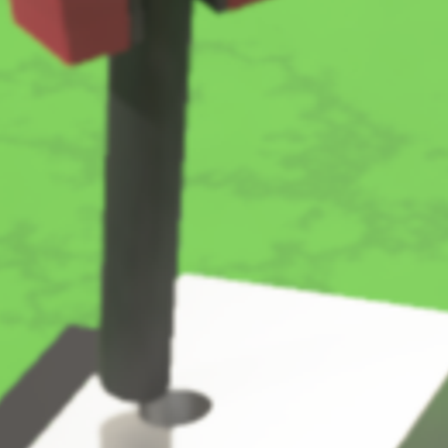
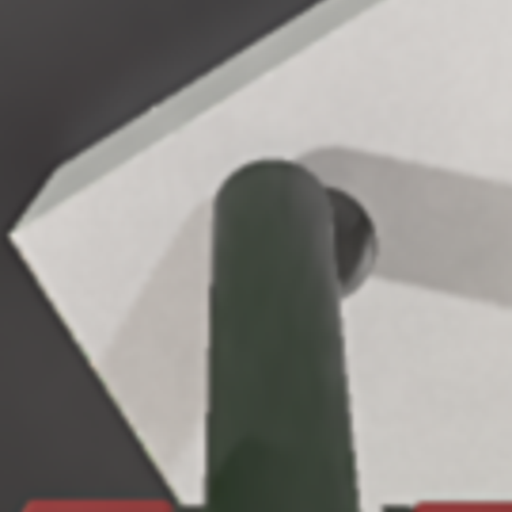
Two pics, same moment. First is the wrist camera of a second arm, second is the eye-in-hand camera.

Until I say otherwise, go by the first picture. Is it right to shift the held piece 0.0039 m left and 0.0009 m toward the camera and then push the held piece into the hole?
Not yet. That move goes the wrong way. Tilt the held piece's back end 8° left and 12° away from the camera, pivoting on its tip. Shift the held piece 0.0039 m right and 0.0009 m toward the camera. Then push it straight in.
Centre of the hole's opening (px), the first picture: (176, 408)
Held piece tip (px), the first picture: (134, 379)
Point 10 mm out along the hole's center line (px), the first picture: (165, 324)
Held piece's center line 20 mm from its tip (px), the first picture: (141, 229)
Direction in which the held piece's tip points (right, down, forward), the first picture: [-0.15, 0.64, 0.75]
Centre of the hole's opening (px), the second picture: (316, 245)
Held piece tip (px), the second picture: (271, 214)
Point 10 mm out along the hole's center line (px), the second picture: (319, 273)
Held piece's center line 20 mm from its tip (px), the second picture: (276, 356)
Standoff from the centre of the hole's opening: 0.0035 m
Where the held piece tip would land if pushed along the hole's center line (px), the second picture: (271, 206)
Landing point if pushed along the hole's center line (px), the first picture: (138, 407)
